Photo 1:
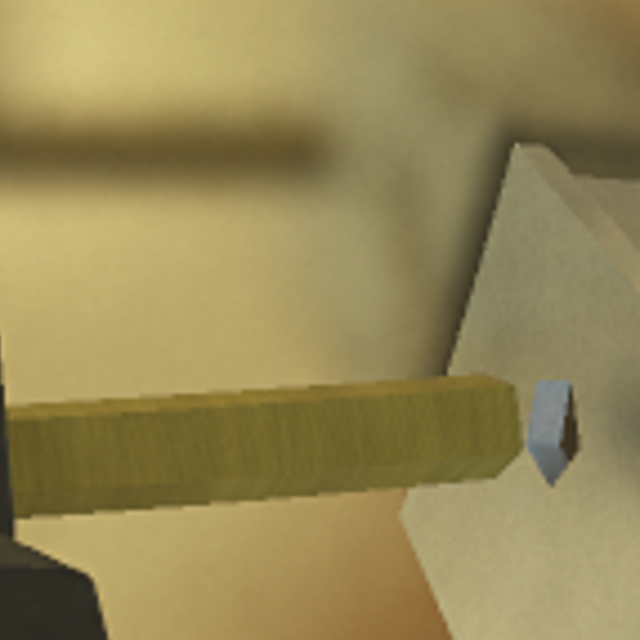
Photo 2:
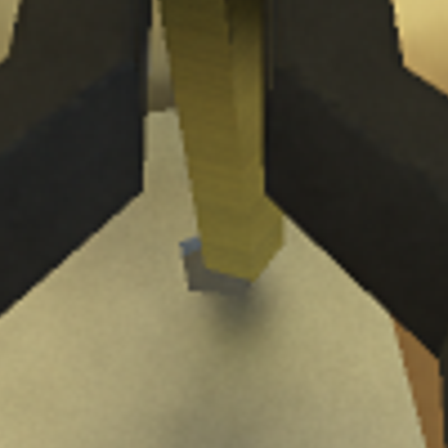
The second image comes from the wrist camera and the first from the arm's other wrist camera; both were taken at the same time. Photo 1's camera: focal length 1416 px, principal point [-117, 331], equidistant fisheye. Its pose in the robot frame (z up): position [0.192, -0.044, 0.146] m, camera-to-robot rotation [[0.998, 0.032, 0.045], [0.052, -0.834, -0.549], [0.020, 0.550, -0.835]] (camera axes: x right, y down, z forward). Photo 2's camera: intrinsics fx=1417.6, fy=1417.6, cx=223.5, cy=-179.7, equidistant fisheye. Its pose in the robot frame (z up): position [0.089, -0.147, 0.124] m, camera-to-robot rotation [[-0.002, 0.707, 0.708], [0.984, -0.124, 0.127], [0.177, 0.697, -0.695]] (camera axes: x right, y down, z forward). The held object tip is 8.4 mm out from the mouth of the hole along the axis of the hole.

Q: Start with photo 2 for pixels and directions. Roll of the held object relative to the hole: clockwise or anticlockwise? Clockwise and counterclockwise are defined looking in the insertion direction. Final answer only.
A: clockwise
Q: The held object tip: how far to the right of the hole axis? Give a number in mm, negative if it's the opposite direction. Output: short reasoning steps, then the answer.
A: Tip at [241, 246], hole at [221, 260]
Gap along the axis ≈ 8.4 mm
Pushed straight in, it lands at [240, 272]
Its miss has a component of 19.4 px to the right
Scale that way ≈ 6.91 px/mm
Offset = 19.4 / 6.91 = 2.8 mm
So: +2.8
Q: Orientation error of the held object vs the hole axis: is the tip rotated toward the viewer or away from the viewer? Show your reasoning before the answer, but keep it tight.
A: Tip at [241, 246]
50 mm back along its center line: [218, 58]
If it were straight, that would be at [246, 36]
The difference has a component of 21.6 px toward the viewer
At about 7.31 px/mm, that's 21.6 / 7.31 = 3.0 mm
Its tail end leans asin(3.0 / 50) = 3° that way, so its tip points away from the viewer
So: away
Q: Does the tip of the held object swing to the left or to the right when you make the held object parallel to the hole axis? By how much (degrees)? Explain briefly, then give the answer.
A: Tip at [241, 246]
50 mm back along its center line: [218, 58]
If it were straight, that would be at [246, 36]
The difference has a component of 27.6 px to the left
At about 9.05 px/mm, that's 27.6 / 9.05 = 3.0 mm
Its tail end leans asin(3.0 / 50) = 3° that way, so its tip points to the right
So: left, 3°
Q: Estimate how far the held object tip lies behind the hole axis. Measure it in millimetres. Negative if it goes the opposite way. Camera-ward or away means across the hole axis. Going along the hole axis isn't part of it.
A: -1.9
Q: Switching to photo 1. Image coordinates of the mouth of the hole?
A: [552, 428]
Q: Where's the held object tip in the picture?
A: [502, 423]
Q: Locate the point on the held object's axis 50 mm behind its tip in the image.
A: [55, 457]
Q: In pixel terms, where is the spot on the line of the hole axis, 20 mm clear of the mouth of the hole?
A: [395, 426]
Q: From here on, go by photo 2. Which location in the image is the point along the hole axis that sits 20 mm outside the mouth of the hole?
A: [221, 193]
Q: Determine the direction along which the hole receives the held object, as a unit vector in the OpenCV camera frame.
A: [0.00, 0.71, 0.71]
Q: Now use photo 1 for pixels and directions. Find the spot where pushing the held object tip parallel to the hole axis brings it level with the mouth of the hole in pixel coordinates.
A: [567, 424]
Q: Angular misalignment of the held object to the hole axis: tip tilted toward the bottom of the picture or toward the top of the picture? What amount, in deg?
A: up, 5°
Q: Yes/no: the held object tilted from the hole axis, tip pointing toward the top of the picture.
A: yes
